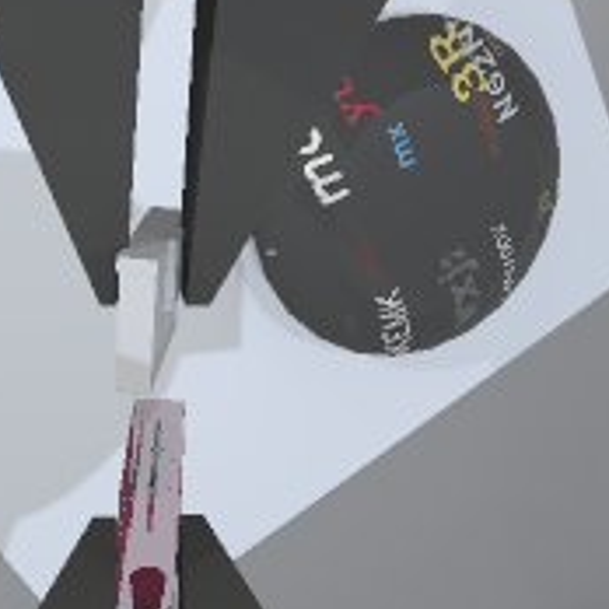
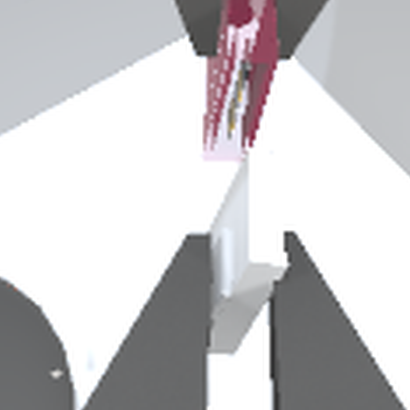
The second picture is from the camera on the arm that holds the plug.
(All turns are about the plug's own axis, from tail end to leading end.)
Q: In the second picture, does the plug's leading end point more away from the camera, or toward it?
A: Away
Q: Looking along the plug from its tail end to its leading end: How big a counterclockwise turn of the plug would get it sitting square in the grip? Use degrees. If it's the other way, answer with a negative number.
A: +16
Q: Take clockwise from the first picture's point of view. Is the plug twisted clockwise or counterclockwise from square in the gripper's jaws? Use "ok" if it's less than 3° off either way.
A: Clockwise
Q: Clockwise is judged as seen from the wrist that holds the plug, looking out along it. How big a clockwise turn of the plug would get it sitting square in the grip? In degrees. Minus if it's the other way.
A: -16
